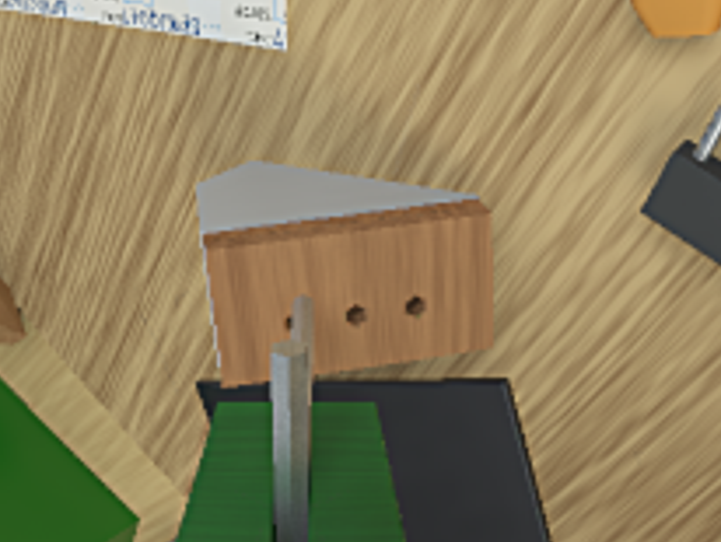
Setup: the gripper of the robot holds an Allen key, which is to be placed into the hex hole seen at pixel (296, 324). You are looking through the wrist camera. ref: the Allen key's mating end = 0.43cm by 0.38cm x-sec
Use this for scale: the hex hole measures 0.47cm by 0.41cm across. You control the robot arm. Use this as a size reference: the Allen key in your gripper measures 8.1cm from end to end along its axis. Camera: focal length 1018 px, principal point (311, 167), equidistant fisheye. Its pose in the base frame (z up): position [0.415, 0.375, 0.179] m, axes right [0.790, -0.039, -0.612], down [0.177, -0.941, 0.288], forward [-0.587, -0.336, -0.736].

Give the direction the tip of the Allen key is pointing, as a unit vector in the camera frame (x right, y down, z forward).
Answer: [0.01, -0.26, 0.97]
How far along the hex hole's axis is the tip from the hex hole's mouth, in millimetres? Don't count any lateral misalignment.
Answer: 15.8 mm
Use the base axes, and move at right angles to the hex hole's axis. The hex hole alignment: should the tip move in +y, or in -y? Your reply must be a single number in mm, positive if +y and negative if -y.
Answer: -11.7
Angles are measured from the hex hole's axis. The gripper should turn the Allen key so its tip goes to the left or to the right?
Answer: So the tip goes to the left.
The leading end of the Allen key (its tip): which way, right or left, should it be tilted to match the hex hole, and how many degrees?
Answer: Left, 7°
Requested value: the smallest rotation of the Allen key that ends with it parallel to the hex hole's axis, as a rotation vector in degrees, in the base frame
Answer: [1, 8, -2]
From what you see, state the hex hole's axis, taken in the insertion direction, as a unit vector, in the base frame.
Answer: [-0.71, -0.04, -0.70]
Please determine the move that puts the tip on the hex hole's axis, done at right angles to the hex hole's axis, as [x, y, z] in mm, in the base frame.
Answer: [0.4, -11.7, 0.3]
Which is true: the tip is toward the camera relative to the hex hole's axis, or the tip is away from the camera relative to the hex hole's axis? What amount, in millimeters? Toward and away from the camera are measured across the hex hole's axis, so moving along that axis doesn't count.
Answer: Toward, 11.5 mm
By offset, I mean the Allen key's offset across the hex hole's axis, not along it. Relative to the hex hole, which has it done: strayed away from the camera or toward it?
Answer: toward
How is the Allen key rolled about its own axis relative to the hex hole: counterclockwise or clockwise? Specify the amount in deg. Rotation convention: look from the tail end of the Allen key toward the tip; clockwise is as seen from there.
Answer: Unclear from this view: probably between 42° clockwise and 1° counterclockwise. A closer look or another angle would help.
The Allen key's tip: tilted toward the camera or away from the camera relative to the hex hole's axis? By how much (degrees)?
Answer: Away, 4°
